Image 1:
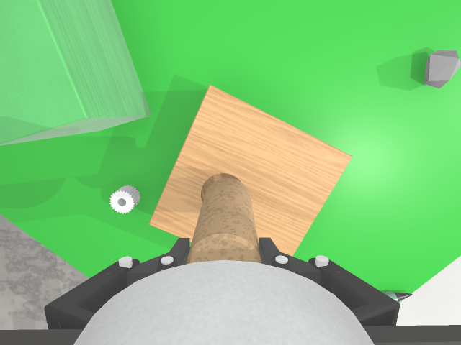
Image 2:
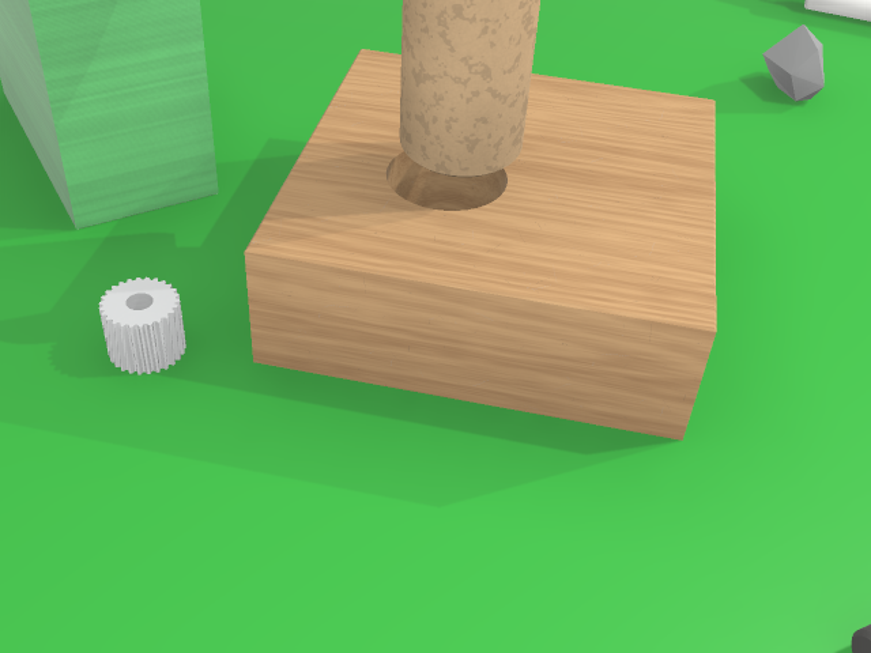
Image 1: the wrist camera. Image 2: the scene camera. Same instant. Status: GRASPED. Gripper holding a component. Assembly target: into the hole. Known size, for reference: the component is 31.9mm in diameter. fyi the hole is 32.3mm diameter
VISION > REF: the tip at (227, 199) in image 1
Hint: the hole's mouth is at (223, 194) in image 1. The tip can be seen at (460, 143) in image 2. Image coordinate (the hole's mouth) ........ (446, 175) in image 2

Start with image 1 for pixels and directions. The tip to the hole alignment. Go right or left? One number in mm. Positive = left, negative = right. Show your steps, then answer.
Tip at (227, 199), hole at (223, 194)
Gap along the axis ≈ 9.7 mm
Pushed straight in, it lands at (227, 194)
Its miss has a component of 4.3 px right
Scale that way ≈ 1.38 px/mm
Offset = 4.3 / 1.38 = 3.1 mm
Final answer: +3.1

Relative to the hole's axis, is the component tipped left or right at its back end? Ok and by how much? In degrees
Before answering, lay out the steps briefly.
Tip at (227, 199)
50 mm back along its center line: (225, 239)
If it were straight, that would be at (228, 232)
The difference has a component of 3.1 px left
At about 2.01 px/mm, that's 3.1 / 2.01 = 1.5 mm
Its back end leans asin(1.5 / 50) = 2° that way, so its tip points right
Final answer: left, 2°

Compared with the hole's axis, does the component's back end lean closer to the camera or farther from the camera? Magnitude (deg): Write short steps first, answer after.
If it were straight, the component would be seen about 19° from end-on
It's seen about 24° from end-on
Its back end leans 24 - 19 = 5° farther from the camera, so its tip points closer to the camera
Final answer: farther, 5°

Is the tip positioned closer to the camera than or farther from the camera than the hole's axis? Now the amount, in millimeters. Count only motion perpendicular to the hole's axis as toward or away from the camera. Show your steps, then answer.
Image 1: tip at (227, 199), hole at (223, 194)
Image 2: tip at (460, 143), hole at (446, 175)
Let g be the gap along the axis, d the offset away from image 1's camera, and s the offset to the right in image 1
s ≈ 3.1 mm
In image 1 it looks 3.0 mm out along the axis: 0.32 g + 0.95 d - 0.03 s = 3.0
In image 2 it looks 8.6 mm out along the axis: 0.84 g - 0.52 d + 0.16 s = 8.6
Solving: g = 9.7 mm, d = 0.0 mm
Final answer: 0.0 mm
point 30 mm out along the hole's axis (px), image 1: (222, 210)
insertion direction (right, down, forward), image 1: [-0.02, -0.25, 0.97]
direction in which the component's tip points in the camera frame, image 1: [0.01, -0.32, 0.95]
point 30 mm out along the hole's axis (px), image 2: (454, 72)
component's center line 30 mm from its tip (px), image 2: (468, 39)
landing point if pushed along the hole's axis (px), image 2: (458, 174)
